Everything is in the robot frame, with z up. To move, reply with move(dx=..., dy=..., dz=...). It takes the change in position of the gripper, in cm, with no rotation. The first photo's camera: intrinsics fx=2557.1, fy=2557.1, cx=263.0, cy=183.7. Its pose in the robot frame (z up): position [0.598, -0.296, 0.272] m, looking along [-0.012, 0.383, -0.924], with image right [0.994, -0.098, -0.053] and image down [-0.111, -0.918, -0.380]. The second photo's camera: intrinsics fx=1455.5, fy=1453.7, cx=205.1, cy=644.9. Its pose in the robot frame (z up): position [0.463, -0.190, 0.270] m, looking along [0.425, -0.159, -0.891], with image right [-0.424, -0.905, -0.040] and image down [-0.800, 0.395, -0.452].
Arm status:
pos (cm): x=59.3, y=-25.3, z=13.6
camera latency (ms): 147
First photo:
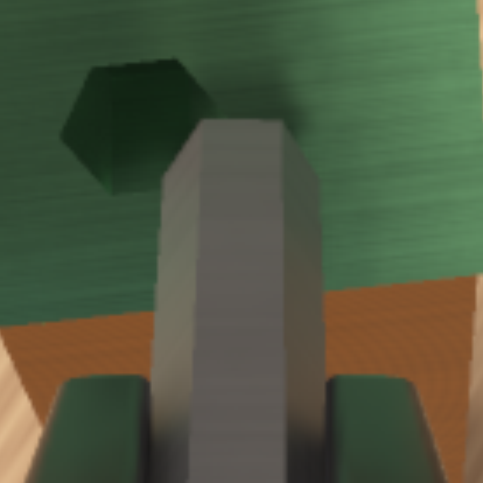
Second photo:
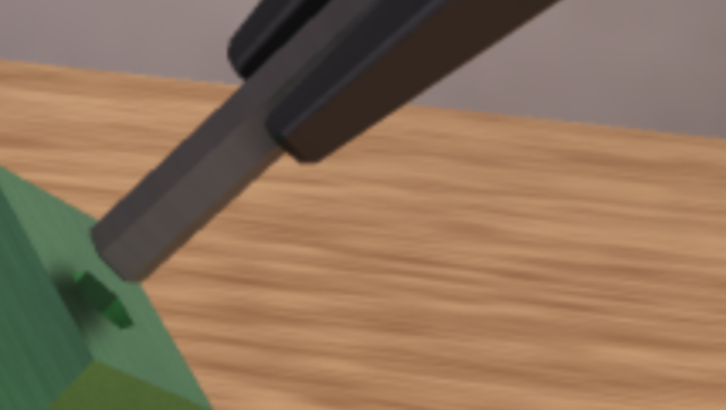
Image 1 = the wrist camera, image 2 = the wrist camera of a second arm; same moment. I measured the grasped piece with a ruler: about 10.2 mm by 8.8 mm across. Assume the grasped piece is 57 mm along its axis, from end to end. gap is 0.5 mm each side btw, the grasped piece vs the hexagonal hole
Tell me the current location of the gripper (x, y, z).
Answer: x=59.3, y=-25.3, z=13.6
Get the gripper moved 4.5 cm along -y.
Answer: move(dx=0.0, dy=-4.5, dz=0.0)
